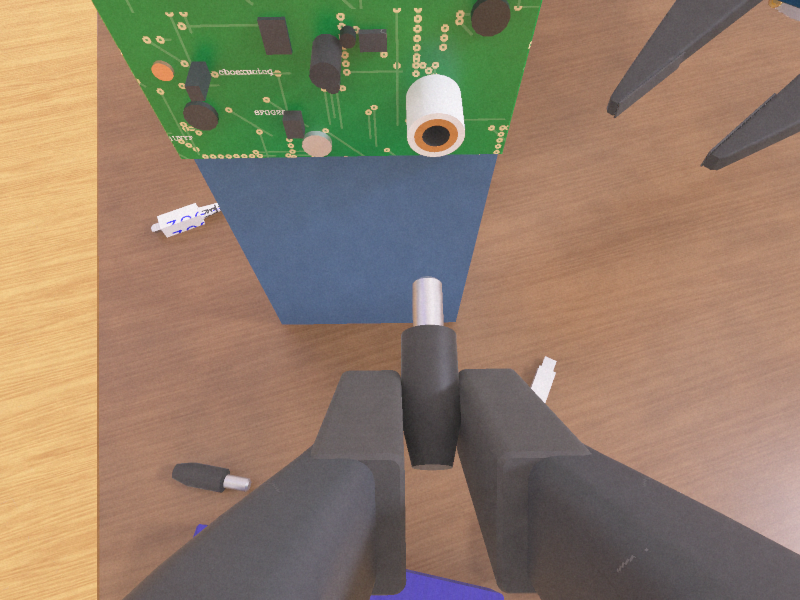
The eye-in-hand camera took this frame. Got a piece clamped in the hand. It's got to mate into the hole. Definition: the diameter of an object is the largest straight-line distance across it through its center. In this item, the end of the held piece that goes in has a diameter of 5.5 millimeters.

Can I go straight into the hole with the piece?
Not yet. Shift the piece 3.6 mm right and 1.3 mm to the near side. Then push it straight in.
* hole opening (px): (436, 136)
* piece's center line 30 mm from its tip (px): (431, 447)
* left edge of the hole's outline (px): (422, 137)
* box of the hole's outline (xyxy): [422, 125, 449, 146]
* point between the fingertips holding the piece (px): (429, 413)
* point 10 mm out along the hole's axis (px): (438, 170)
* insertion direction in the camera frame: [-0.01, -0.88, 0.47]
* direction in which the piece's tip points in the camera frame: [0.01, -0.88, 0.47]
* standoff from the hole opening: 35.5 mm
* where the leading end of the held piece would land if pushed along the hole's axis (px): (419, 142)
